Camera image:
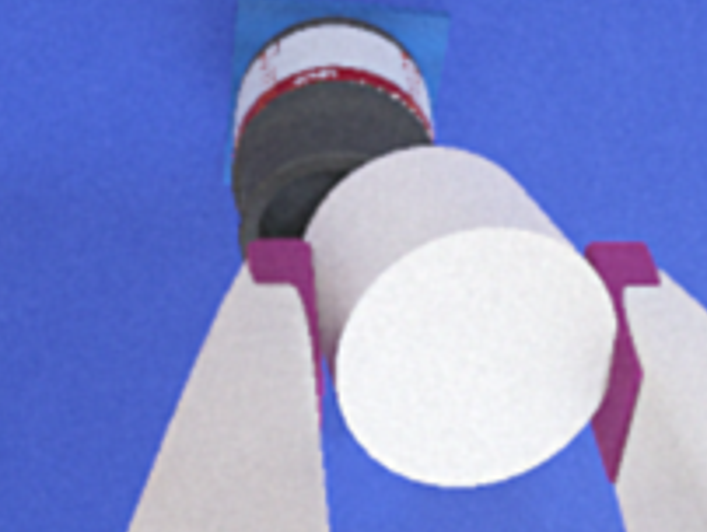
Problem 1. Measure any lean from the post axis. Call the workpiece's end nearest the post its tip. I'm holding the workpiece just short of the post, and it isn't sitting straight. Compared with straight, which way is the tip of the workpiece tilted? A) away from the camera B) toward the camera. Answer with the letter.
A
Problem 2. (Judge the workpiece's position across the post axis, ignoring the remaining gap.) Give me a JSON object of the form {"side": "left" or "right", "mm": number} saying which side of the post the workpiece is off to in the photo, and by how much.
{"side": "right", "mm": 11}
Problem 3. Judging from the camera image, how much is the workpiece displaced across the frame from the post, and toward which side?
11 mm toward the right
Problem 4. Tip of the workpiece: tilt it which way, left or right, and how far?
10° to the right
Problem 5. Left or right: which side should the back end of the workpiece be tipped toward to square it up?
Left
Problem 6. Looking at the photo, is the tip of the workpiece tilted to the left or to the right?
To the left.
